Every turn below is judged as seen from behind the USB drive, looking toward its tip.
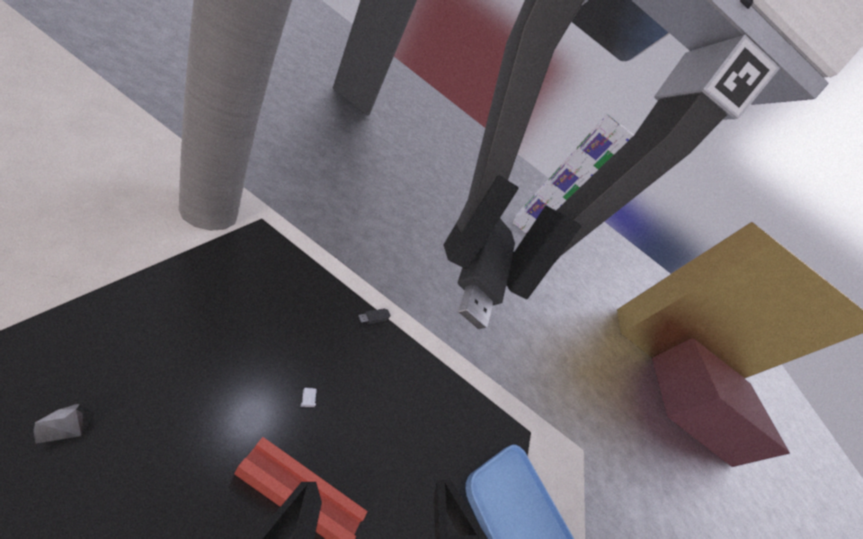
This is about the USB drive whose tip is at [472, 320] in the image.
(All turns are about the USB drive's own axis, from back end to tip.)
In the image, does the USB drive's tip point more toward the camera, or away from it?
Toward
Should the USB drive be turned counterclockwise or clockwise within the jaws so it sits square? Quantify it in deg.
18 degrees clockwise
